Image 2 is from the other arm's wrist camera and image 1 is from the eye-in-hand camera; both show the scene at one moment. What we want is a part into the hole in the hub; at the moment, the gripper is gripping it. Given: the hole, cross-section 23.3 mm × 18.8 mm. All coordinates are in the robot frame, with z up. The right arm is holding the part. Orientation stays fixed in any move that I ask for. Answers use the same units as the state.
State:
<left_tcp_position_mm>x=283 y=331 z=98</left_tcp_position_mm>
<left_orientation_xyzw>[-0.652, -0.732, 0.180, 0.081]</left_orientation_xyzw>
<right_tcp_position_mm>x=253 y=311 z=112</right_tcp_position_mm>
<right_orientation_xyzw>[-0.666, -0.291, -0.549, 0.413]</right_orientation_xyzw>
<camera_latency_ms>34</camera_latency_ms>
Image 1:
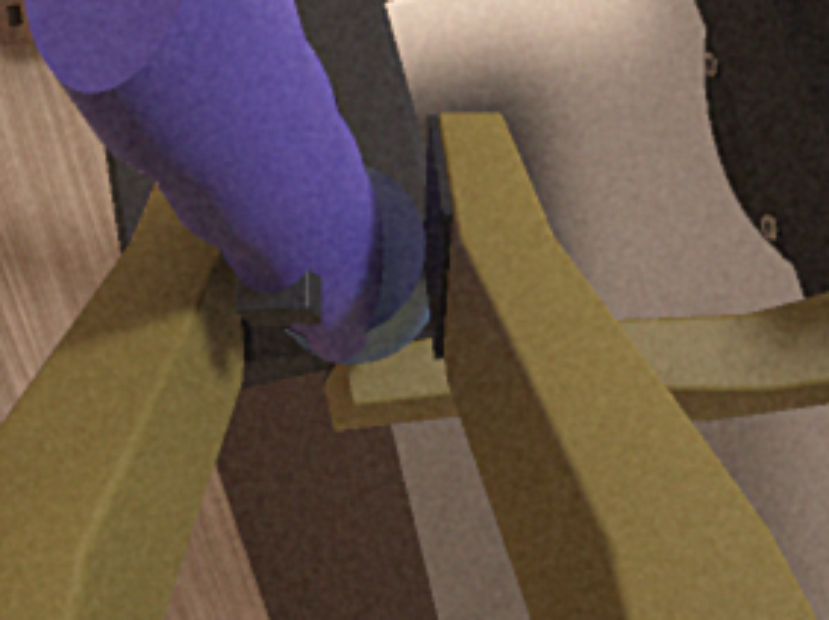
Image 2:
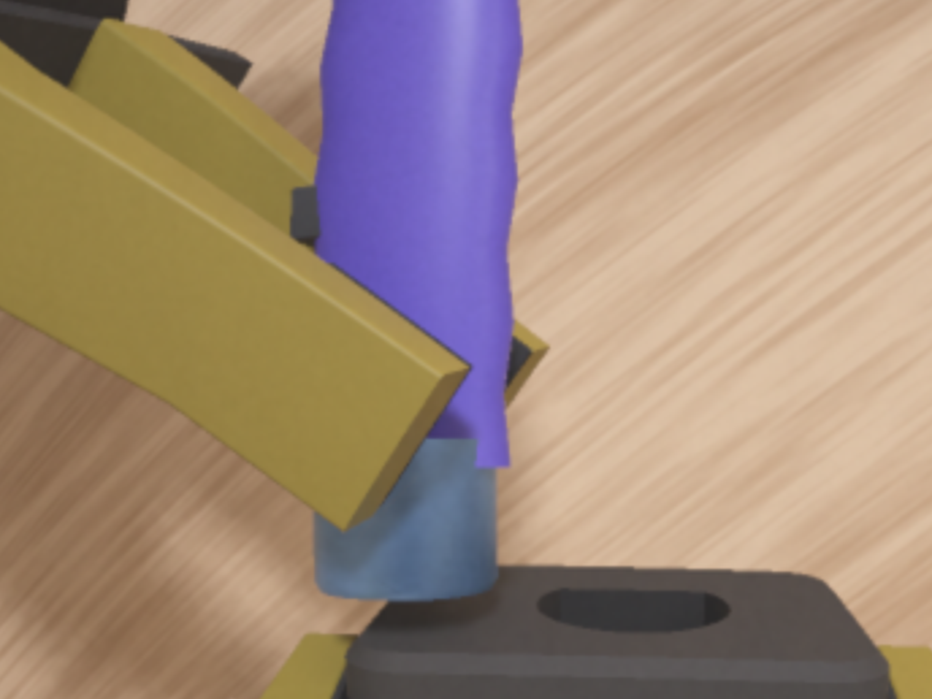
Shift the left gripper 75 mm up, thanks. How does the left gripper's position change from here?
x=0 y=0 z=75
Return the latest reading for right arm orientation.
[-0.666, -0.291, -0.549, 0.413]
